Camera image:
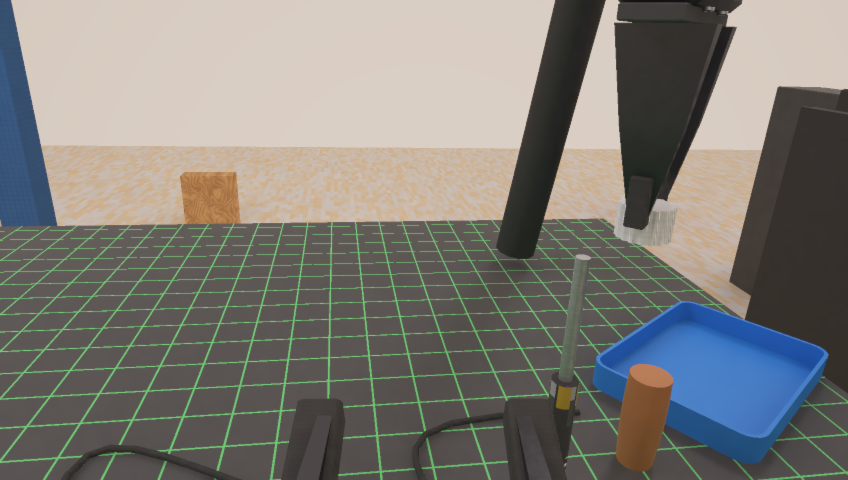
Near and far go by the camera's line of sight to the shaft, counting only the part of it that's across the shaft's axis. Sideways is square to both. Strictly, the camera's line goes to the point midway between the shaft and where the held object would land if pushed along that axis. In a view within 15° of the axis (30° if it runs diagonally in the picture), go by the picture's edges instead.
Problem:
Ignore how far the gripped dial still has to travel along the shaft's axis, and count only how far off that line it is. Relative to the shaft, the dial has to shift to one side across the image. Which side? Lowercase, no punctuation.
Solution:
left
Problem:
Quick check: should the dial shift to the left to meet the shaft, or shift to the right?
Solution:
It should shift to the left.
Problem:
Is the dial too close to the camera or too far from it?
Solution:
Too far
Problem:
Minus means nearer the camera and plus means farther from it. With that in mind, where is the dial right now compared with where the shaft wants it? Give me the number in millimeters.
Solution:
+24 mm
